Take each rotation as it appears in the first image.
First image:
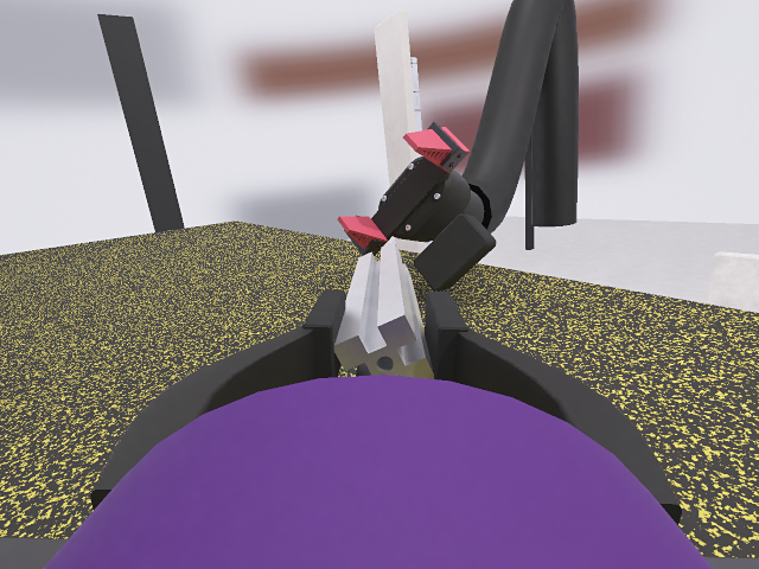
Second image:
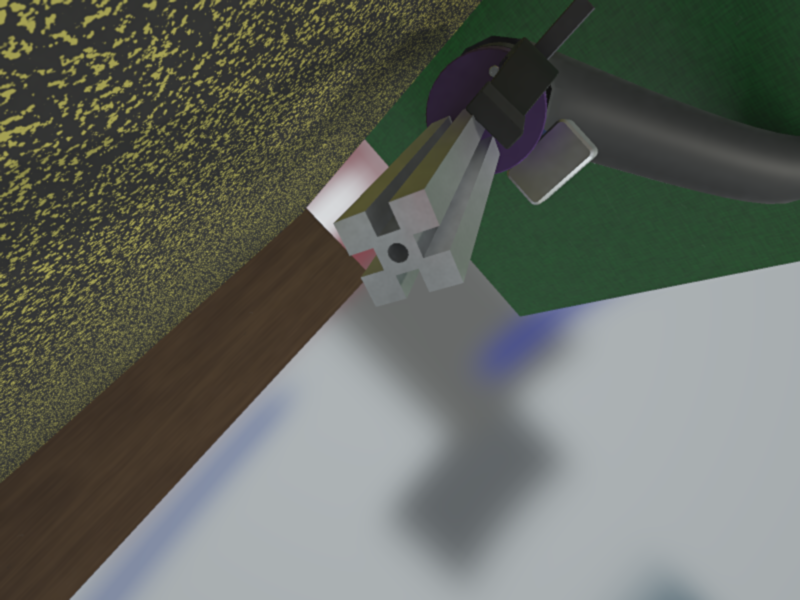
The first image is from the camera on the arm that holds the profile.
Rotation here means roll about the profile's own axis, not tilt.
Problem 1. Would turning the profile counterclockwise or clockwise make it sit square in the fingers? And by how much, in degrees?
clockwise, 26°

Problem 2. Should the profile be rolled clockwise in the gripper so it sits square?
yes

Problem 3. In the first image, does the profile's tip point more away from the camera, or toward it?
away
